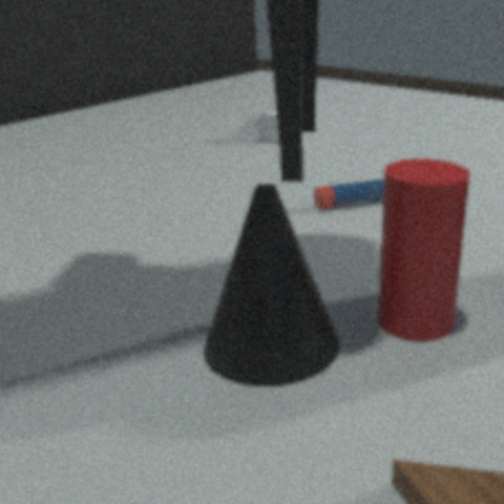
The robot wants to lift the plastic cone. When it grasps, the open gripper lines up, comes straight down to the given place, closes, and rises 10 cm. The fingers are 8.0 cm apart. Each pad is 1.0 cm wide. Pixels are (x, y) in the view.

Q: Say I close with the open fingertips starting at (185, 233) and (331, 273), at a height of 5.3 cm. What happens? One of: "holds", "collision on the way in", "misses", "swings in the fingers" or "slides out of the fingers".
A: holds
